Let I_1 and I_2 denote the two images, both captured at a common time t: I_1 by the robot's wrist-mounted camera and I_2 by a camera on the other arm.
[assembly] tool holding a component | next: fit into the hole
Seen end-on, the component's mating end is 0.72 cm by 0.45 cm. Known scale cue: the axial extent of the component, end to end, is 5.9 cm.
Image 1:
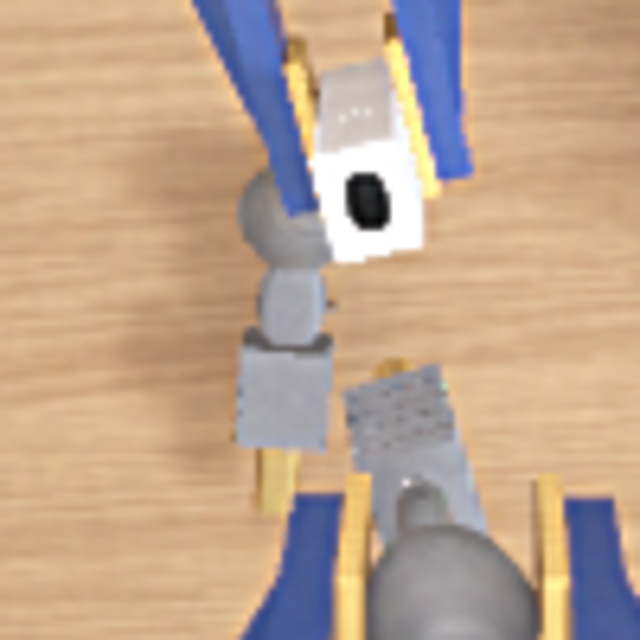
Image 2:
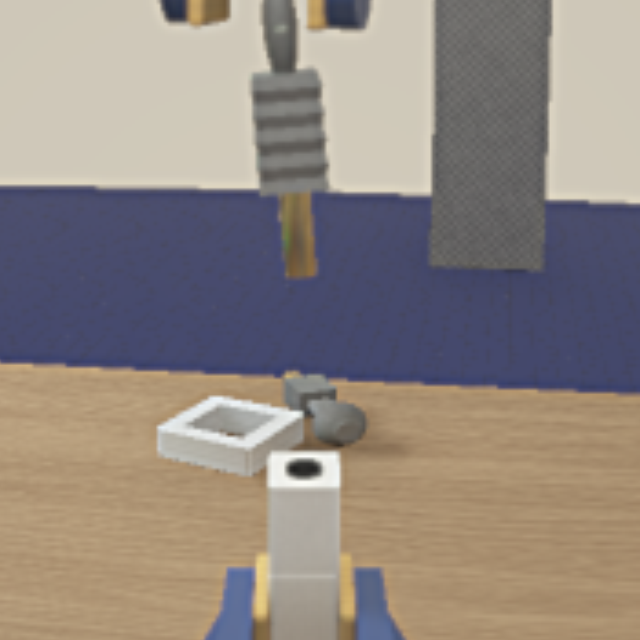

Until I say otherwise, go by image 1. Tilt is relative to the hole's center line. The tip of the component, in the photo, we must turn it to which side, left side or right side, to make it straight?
right
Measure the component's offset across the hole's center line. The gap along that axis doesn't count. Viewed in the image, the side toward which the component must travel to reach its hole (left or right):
Left
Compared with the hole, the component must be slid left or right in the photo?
Left
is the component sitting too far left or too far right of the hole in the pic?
too far right
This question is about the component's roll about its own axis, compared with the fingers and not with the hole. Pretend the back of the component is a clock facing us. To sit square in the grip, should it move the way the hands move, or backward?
It should move the way the hands move, 15.8°.
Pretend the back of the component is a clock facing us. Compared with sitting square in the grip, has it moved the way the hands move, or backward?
It has moved backward, 15.8°.
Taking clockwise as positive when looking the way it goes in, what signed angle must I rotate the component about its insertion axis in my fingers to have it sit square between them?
15.8°
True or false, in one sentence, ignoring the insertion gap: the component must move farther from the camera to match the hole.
False, it must not move farther from the camera.
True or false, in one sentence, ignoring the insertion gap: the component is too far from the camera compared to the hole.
True, it is too far from the camera.
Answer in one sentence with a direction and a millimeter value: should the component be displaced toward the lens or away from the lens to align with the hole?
It should be displaced 11.5 mm toward the lens.
